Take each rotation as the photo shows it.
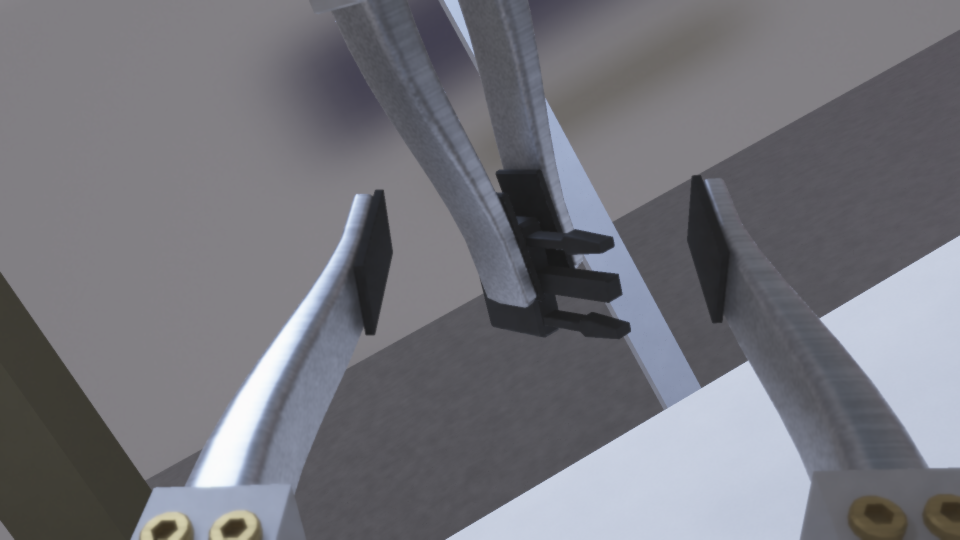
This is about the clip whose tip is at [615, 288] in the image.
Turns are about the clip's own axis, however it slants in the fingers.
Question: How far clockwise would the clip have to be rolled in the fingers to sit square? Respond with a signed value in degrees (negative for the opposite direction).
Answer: -9
